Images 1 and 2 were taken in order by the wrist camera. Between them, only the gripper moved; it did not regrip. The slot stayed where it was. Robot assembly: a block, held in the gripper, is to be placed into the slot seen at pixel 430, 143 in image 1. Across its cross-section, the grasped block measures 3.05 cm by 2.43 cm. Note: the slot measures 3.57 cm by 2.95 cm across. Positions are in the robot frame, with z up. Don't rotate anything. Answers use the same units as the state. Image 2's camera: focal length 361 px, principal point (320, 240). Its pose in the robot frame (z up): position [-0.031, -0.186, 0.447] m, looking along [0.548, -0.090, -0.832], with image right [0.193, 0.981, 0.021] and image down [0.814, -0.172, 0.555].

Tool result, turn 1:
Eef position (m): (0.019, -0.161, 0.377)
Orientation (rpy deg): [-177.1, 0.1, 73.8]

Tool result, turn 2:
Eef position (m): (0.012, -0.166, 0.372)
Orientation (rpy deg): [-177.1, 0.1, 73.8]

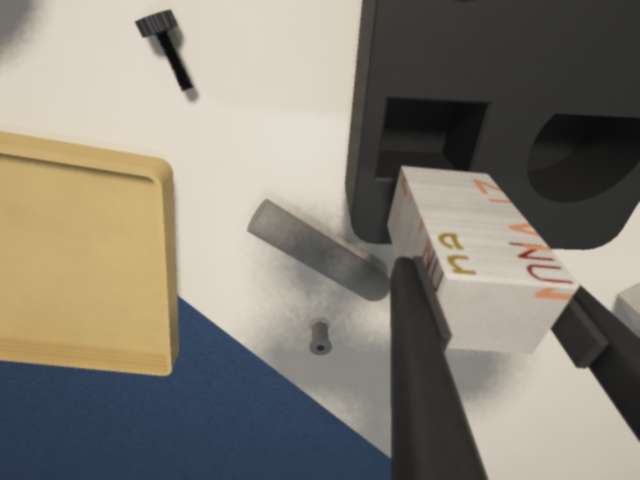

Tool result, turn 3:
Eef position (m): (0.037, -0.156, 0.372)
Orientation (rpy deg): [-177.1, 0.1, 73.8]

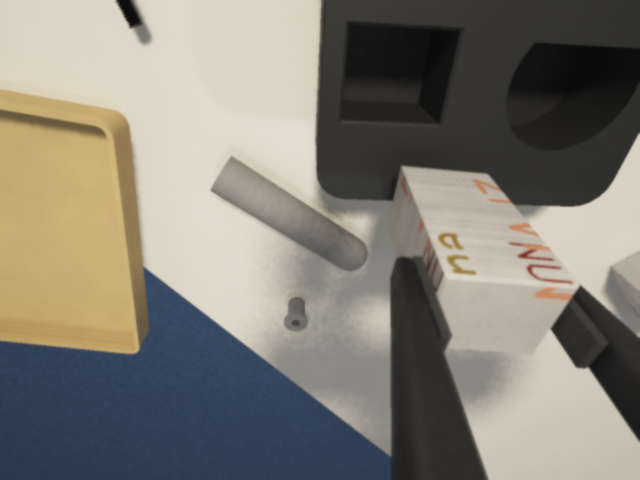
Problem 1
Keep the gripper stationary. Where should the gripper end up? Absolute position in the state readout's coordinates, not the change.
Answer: (0.037, -0.156, 0.372)

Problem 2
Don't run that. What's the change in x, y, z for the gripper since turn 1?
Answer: (0.018, 0.005, -0.005)

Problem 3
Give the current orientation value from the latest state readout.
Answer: [-177.1, 0.1, 73.8]
